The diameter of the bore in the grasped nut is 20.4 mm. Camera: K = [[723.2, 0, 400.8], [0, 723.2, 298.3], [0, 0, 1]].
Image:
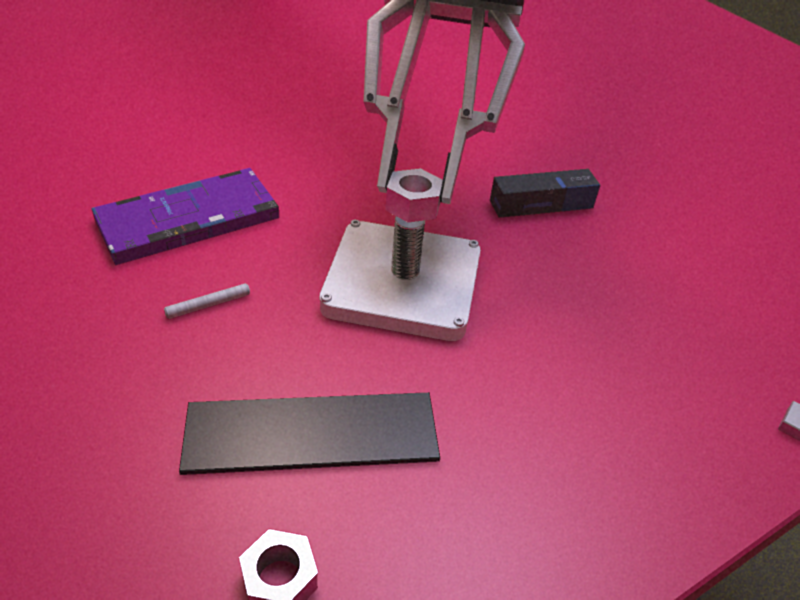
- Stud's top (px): (410, 218)
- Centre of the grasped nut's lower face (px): (413, 206)
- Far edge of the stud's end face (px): (411, 210)
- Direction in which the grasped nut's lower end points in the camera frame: [-0.08, 0.75, 0.65]
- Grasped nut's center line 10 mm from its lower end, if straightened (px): (414, 193)
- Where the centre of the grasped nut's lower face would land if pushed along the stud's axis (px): (411, 218)

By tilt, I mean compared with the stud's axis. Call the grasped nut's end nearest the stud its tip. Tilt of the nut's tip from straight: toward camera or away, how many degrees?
Toward, 3°

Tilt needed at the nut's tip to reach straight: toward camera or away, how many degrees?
Away, 3°
